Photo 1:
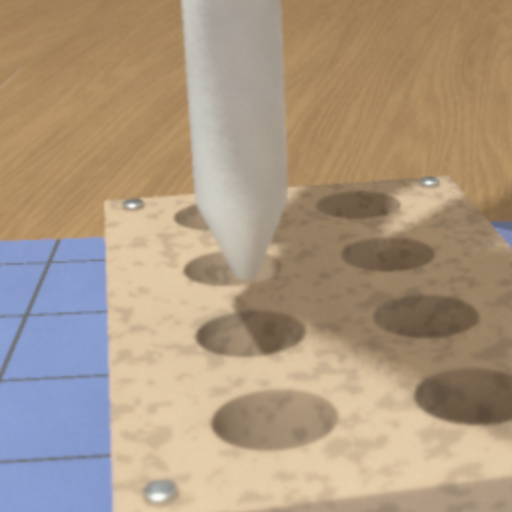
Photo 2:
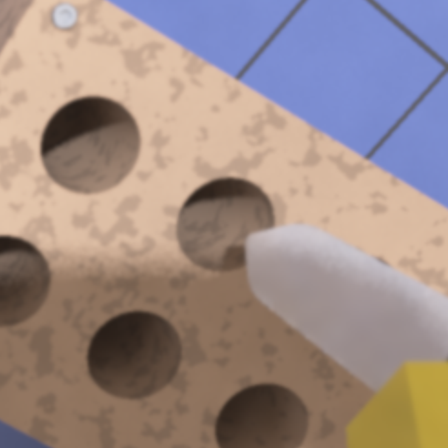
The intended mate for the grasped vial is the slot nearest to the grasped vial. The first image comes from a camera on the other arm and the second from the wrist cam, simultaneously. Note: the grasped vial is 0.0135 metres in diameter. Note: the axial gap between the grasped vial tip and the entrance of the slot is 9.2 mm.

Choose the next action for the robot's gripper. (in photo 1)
It's lined up and straight, so push it straight in.
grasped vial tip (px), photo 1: (245, 275)
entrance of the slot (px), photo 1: (251, 333)
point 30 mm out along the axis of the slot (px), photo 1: (241, 143)
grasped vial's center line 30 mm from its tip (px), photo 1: (235, 79)
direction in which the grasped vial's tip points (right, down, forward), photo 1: [-0.01, 0.93, 0.37]
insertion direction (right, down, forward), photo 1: [0.00, 0.93, 0.36]
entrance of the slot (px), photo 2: (225, 224)
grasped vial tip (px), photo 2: (255, 242)
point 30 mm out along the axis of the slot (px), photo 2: (320, 287)
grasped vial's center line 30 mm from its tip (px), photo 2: (365, 314)
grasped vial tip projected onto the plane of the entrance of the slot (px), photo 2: (230, 226)
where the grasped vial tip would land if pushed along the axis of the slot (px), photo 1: (248, 330)
